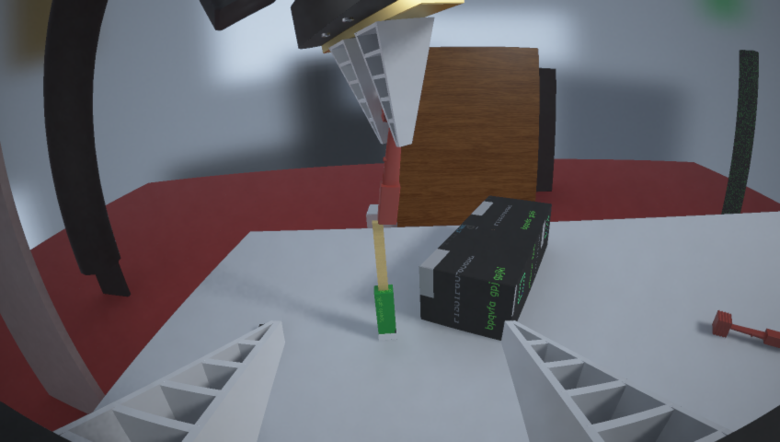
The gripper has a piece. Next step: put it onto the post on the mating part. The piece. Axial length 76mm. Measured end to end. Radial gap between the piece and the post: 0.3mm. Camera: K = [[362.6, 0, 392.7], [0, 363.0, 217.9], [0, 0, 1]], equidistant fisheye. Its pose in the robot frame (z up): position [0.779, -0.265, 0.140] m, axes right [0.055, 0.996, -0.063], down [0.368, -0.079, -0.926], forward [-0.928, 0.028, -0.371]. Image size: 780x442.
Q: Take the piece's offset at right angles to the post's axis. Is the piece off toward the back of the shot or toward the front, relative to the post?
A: Toward the front

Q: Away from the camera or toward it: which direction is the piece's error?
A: Toward the camera.

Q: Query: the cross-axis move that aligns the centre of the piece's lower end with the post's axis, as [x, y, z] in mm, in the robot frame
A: [-4.0, -5.6, 0.0]

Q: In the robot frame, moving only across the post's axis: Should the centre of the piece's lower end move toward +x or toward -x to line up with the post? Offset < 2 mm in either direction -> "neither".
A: -x

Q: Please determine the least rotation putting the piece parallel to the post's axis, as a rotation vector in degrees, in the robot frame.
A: [8, -10, 0]

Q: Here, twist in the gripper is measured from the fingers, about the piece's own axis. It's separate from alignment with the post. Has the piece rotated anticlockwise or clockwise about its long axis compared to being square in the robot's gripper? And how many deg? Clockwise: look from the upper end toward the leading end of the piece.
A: Clockwise, 20 degrees

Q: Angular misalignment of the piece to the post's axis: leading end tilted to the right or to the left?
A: Left

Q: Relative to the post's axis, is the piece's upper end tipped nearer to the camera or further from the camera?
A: Nearer
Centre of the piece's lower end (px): (386, 221)
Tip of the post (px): (377, 221)
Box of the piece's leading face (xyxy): [377, 217, 396, 225]
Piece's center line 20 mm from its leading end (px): (389, 191)
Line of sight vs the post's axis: 68 degrees
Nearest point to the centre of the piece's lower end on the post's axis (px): (377, 219)
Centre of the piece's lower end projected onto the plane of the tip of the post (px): (386, 223)
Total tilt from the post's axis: 13 degrees
